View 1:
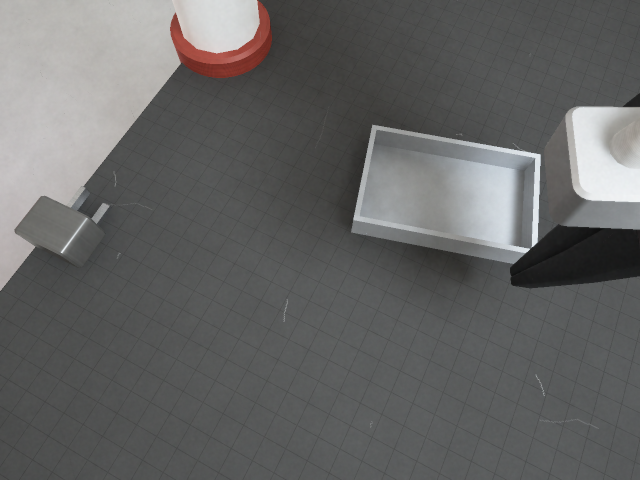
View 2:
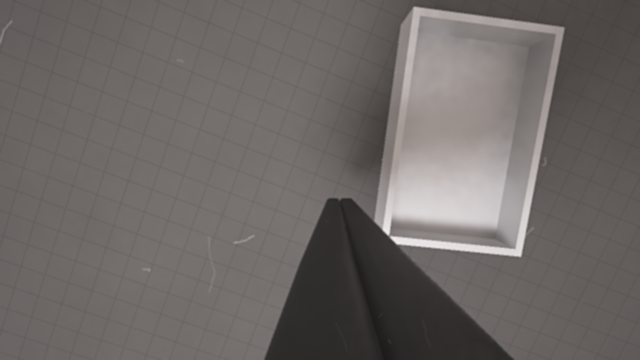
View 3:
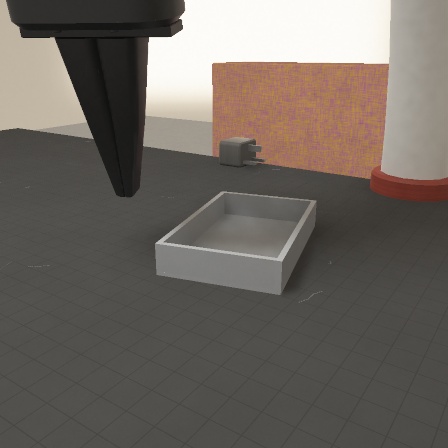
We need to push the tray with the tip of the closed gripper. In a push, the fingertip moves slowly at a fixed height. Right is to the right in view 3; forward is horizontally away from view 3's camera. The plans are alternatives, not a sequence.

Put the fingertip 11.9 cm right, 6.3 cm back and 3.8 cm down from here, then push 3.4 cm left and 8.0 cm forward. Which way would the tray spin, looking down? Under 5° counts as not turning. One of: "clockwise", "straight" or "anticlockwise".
clockwise

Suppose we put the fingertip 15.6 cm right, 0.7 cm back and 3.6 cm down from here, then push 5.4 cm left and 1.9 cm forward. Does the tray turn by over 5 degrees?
No.

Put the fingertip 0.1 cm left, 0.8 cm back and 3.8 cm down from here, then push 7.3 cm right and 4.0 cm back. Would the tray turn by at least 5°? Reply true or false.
true
